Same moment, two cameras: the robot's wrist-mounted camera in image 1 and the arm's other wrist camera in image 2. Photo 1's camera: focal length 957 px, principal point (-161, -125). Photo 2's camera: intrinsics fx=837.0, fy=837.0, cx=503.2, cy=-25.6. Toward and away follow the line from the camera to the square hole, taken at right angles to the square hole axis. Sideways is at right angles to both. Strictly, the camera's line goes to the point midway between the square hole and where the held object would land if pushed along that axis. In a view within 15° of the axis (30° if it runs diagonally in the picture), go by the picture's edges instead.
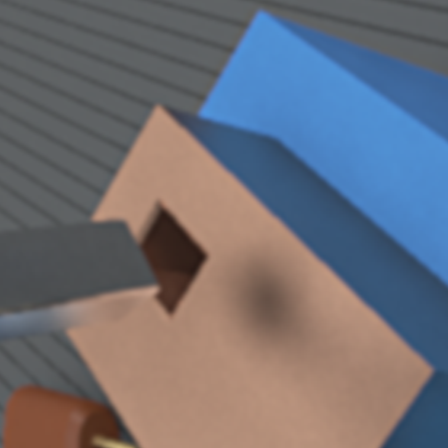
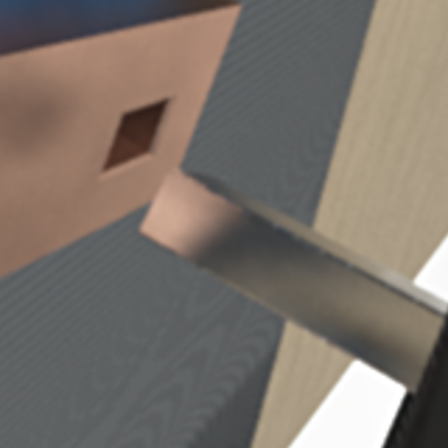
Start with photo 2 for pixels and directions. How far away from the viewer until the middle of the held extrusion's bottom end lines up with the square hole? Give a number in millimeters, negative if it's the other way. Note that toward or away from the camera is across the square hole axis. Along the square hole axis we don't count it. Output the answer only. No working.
4.2

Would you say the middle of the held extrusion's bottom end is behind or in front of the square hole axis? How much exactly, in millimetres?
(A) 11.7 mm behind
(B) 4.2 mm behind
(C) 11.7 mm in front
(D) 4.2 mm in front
D

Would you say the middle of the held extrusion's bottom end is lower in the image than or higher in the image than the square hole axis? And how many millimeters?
5.0 mm lower

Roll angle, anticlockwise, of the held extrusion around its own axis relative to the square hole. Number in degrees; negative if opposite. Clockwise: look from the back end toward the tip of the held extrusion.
-23

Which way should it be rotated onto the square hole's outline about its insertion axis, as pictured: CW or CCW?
CCW

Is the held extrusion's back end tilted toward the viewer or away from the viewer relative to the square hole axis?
Toward

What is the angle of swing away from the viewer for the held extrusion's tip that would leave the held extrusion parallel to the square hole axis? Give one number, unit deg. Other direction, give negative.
-13
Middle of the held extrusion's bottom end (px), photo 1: (120, 269)
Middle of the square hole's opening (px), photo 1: (162, 259)
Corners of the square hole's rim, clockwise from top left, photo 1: (159, 204), (204, 255), (167, 317), (124, 262)
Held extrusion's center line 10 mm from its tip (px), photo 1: (63, 277)
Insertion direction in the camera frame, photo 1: [0.87, 0.30, 0.39]
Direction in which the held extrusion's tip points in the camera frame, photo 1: [0.88, 0.09, 0.47]
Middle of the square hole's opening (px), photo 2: (139, 136)
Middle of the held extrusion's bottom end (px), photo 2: (176, 203)
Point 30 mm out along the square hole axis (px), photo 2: (290, 234)
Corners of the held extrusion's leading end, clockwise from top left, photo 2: (170, 167), (212, 175), (182, 237), (137, 234)
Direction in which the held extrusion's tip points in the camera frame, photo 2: [-0.87, -0.29, 0.39]
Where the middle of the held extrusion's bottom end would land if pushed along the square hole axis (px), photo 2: (106, 156)
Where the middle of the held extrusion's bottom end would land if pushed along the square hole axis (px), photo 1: (194, 282)
